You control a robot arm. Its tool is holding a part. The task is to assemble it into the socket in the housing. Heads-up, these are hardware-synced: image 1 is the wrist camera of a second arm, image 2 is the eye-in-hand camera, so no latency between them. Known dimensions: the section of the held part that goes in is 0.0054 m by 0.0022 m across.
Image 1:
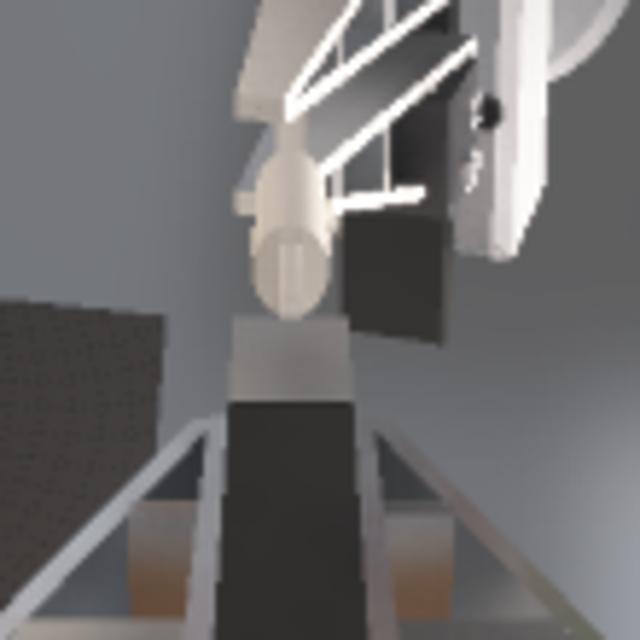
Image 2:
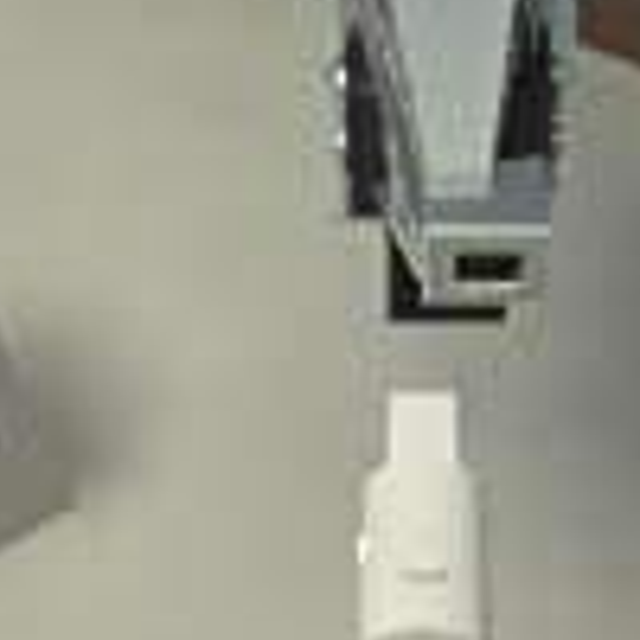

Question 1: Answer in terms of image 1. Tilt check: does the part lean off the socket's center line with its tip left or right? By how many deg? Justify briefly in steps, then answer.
Tip at [290, 329]
30 mm back along its center line: [290, 187]
If it were straight, that would be at [290, 185]
The difference has a component of 0.2 px left
At about 9.87 px/mm, that's 0.2 / 9.87 = 0.0 mm
Its rear end leans asin(0.0 / 30) = 0° that way
Answer: 0°

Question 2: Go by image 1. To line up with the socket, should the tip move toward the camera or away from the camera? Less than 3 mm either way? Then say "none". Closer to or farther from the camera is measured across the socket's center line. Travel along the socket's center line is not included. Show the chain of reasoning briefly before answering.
Image 1: tip at [290, 329], socket at [290, 383]
Image 2: tip at [423, 402], socket at [488, 268]
Let g be the gap along the axis, d the offset away from image 1's camera, and s the offset to the right in image 1
s ≈ 0.0 mm
In image 1 it looks 4.4 mm out along the axis: 0.5 g - 0.86 d = 4.4
In image 2 it looks -5.9 mm across the axis (right is positive): -1.0 d + 0.07 s = -5.9
Solving: g = 18.9 mm, d = 5.9 mm
Answer: Toward

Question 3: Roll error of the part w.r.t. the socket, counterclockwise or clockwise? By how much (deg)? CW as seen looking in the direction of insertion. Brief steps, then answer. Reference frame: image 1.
Across its tip, its midline runs from [278, 329] to [303, 329]
Matched to the socket, that would run from [278, 329] to [303, 329]
So it's rolled about 0°
Answer: 0°

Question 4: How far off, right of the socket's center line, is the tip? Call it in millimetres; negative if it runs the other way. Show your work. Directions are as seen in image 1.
Tip at [290, 329], socket at [290, 383]
Gap along the axis ≈ 19.0 mm
Pushed straight in, it lands at [290, 454]
Its miss has a component of 0.1 px left
Scale that way ≈ 13.61 px/mm
Offset = 0.1 / 13.61 = 0.0 mm
Answer: 0.0
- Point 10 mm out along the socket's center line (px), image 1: [290, 317]
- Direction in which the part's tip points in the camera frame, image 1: [0.00, 0.26, -0.96]
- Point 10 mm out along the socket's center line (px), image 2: [492, 335]
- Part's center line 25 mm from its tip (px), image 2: [423, 627]
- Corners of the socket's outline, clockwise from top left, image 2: [453, 255], [523, 254], [522, 281], [453, 282]
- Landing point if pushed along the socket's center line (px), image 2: [421, 269]
